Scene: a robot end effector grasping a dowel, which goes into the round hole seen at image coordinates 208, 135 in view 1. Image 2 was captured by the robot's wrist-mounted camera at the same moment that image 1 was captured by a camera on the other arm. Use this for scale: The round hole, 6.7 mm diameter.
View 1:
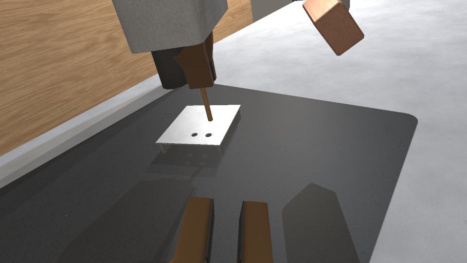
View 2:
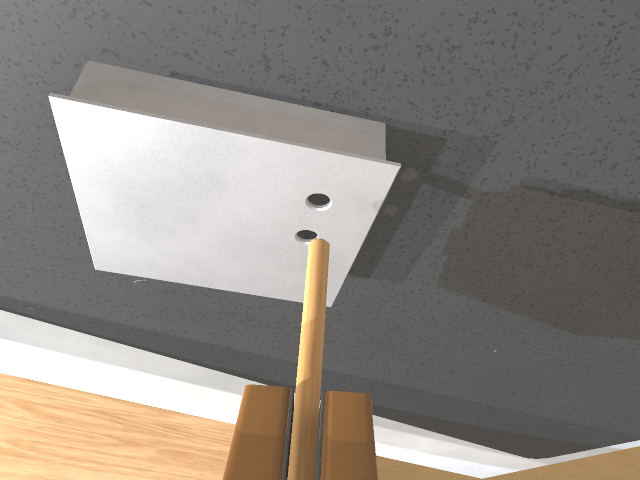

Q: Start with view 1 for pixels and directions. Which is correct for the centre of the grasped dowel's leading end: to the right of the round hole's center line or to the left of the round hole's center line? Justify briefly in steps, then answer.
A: Tip at (210, 120), round hole at (208, 135)
Gap along the axis ≈ 19.4 mm
Pushed straight in, it lands at (214, 135)
Its miss has a component of 5.6 px to the right
Scale that way ≈ 0.88 px/mm
Offset = 5.6 / 0.88 = 6.4 mm
=> right
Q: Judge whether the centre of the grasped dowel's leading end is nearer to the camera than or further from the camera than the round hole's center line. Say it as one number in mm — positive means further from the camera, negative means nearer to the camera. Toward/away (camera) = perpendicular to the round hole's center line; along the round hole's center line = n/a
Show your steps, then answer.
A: View 1: tip at (210, 120), round hole at (208, 135)
View 2: tip at (319, 242), round hole at (318, 202)
Let g be the gap along the axis, d the offset away from view 1's camera, and s the offset to the right in view 1
s ≈ 6.4 mm
In view 1 it looks 14.7 mm out along the axis: 0.85 g + 0.53 d - 0.01 s = 14.7
In view 2 it looks 1.1 mm across the axis (right is positive): -0.95 d - 0.33 s = 1.1
Solving: g = 19.5 mm, d = -3.4 mm
=> -3.4
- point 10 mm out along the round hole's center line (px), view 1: (206, 127)
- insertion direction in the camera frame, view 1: [0.17, 0.83, 0.54]
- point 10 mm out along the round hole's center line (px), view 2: (316, 229)
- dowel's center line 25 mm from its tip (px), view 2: (312, 329)
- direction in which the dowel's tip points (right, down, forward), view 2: [0.06, -0.82, 0.56]
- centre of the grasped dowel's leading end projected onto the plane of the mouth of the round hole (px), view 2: (323, 186)
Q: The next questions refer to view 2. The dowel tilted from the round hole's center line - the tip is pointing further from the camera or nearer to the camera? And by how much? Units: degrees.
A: 0°
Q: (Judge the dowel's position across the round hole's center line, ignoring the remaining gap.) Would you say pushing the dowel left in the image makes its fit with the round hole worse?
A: No
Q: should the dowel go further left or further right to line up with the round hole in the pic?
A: further left
